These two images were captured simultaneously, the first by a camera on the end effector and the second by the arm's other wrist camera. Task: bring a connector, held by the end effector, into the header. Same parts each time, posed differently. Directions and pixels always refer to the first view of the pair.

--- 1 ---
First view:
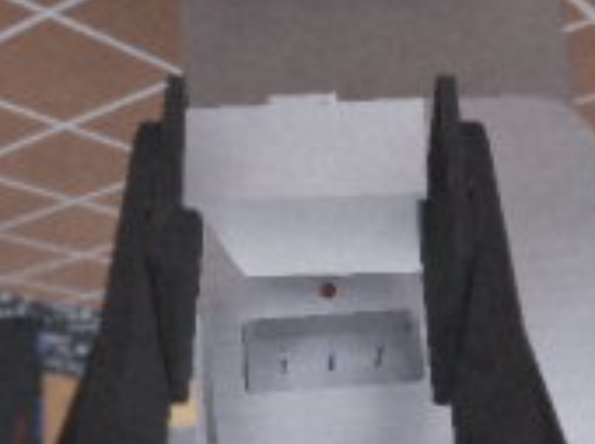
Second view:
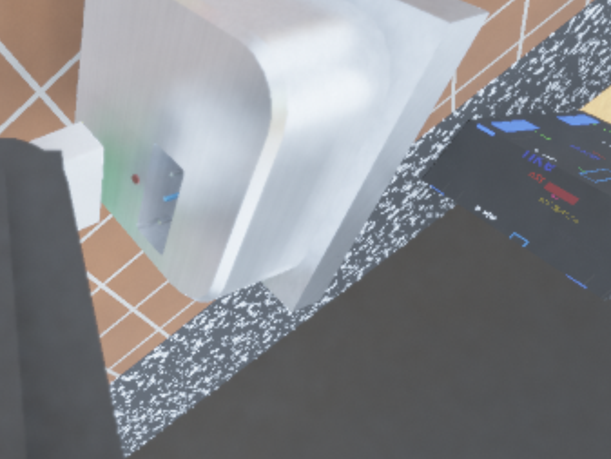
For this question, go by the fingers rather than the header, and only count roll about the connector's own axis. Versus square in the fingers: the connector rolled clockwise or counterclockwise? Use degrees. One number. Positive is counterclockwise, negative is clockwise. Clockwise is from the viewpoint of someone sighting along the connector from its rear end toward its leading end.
0.0
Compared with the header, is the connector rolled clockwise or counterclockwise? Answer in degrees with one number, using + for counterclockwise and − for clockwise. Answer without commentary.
-4.1
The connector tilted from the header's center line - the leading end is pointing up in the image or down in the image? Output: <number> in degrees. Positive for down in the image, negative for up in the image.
-0.7

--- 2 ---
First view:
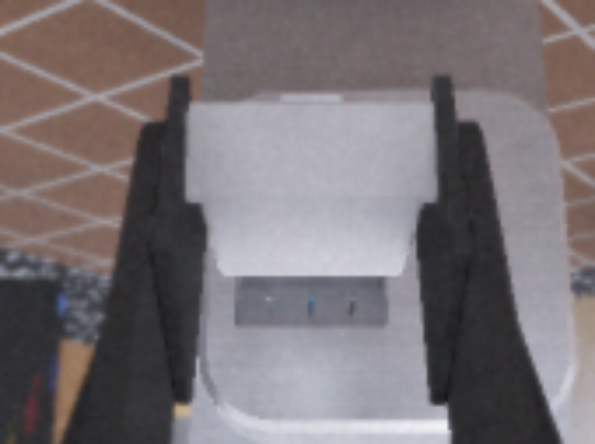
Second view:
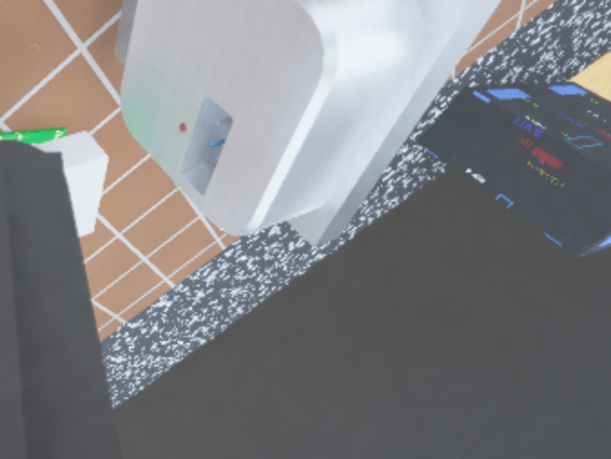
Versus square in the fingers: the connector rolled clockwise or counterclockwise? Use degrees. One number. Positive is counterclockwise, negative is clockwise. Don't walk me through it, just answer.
0.0
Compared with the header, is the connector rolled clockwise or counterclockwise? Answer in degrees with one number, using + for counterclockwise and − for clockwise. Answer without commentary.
0.0
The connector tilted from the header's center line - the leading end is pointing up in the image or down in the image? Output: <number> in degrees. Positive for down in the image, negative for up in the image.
0.0

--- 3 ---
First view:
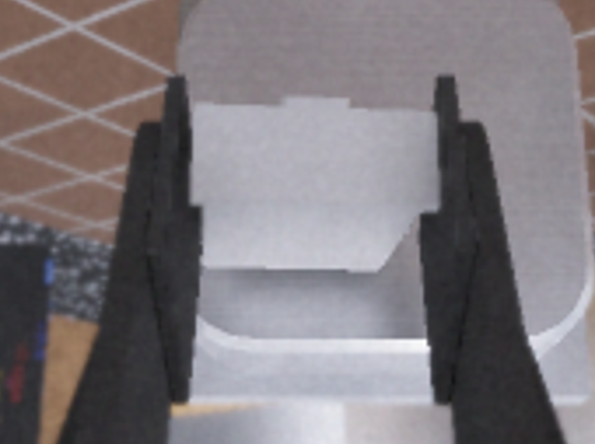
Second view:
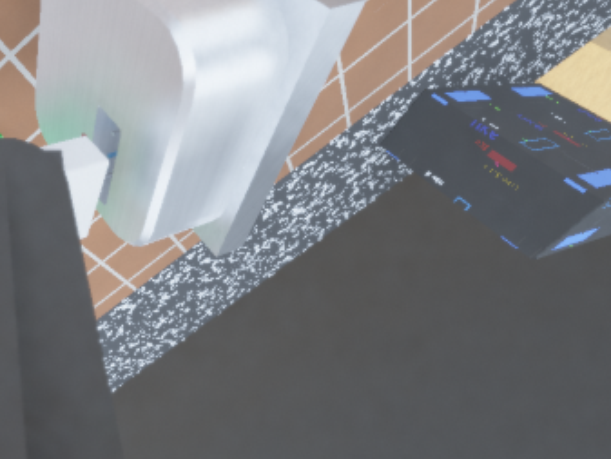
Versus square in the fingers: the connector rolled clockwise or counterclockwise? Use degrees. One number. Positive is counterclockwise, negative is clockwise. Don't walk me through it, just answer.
-0.1
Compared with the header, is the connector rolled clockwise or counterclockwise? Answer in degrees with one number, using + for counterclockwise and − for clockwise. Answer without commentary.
0.0
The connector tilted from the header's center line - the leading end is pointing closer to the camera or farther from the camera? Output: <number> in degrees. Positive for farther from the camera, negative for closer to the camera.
3.1
